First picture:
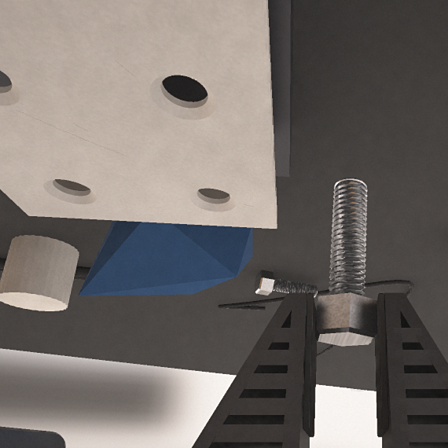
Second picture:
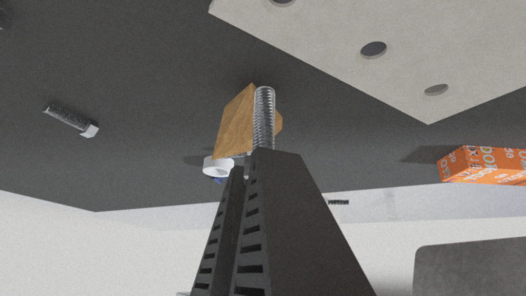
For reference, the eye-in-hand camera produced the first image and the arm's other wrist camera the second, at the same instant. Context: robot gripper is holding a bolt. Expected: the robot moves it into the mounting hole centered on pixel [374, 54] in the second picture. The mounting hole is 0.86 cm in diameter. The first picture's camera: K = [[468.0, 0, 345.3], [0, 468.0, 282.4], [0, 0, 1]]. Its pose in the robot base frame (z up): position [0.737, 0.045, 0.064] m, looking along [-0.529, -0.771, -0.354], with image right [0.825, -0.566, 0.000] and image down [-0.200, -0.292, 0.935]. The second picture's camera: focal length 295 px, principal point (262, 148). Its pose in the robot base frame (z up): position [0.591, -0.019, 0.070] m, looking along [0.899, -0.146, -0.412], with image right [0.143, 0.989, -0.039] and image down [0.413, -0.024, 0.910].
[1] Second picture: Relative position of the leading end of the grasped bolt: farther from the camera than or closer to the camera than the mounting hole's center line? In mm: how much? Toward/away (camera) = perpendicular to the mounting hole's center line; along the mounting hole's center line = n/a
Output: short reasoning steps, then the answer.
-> The second picture: tip at (264, 91), mounting hole at (374, 54)
The first picture: tip at (350, 186), mounting hole at (183, 98)
Let g be the gap along the axis, d the offset away from the second picture's camera, and s the offset to the right in the second picture
s ≈ -38.7 mm
In the second picture it looks 3.9 mm out along the axis: 0.77 g + 0.62 d + 0.15 s = 3.9
In the first picture it looks 9.1 mm out along the axis: 0.77 g - 0.56 d - 0.32 s = 9.1
Solving: g = 3.7 mm, d = 11.0 mm
Answer: farther, 11.0 mm

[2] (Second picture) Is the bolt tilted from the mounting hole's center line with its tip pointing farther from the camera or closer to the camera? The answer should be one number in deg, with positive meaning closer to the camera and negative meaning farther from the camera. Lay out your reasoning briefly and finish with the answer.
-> If it were straight, the bolt would be seen about 55° from end-on
It's seen about 53° from end-on
Its rear end leans 55 - 53 = 2° closer to the camera, so its tip points farther from the camera
Answer: -2
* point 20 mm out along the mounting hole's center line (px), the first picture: (169, 189)
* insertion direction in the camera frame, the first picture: [0.00, -0.94, 0.35]
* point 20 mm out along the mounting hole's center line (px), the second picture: (381, 105)
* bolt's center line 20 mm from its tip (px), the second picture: (263, 137)
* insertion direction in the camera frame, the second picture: [0.04, -0.91, 0.41]
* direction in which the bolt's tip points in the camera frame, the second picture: [0.02, -0.90, 0.44]
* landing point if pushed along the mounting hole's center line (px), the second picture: (265, 83)
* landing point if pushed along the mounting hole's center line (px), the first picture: (350, 172)

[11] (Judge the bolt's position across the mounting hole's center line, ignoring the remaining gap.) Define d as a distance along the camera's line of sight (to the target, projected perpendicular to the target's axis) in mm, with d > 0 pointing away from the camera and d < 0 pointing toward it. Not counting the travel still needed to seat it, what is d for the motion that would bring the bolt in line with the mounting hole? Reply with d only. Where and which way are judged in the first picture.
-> -18.4

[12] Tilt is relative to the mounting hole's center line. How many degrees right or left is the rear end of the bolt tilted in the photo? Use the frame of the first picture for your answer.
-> 2° left.

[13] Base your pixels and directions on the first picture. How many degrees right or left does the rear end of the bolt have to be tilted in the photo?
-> 2° right.
